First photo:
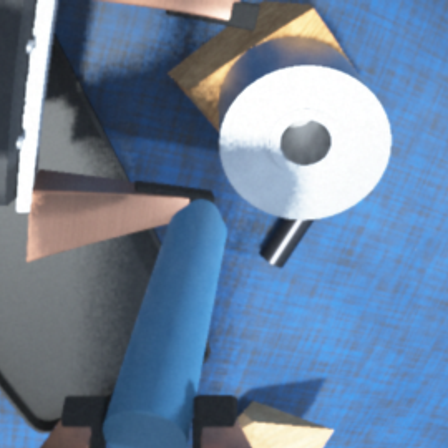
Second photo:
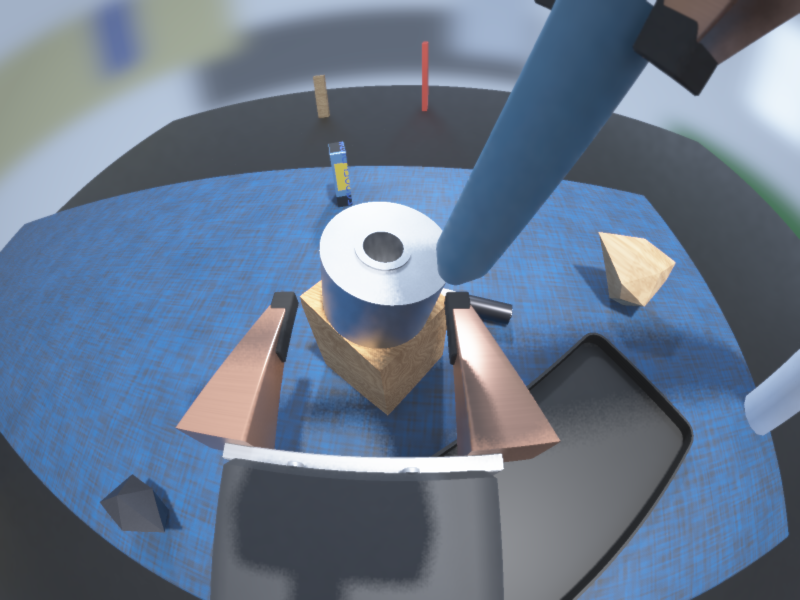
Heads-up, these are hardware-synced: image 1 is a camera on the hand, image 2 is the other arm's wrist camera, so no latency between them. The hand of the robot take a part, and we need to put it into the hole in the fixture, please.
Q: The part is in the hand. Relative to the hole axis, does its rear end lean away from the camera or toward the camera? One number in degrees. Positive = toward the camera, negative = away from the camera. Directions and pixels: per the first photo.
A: 1
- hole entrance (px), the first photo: (305, 142)
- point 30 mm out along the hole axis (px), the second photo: (392, 200)
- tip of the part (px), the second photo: (453, 270)
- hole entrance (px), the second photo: (383, 246)
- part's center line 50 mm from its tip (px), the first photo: (178, 301)
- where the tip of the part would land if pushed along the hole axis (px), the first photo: (203, 173)
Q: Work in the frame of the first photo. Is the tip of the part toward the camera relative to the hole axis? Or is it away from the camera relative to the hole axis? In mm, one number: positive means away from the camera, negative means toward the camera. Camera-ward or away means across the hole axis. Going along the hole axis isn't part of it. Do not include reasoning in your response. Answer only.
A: 8
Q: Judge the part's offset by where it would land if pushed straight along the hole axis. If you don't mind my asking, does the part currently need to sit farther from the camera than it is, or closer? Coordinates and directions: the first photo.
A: closer
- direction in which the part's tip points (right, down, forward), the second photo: [-0.19, 0.42, 0.89]
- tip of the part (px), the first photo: (202, 213)
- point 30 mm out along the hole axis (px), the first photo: (317, 177)
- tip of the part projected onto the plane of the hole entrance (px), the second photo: (431, 313)
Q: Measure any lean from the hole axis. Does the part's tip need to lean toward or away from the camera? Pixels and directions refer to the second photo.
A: It needs to lean toward the camera.
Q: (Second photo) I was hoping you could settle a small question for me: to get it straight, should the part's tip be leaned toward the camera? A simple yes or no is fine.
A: Yes
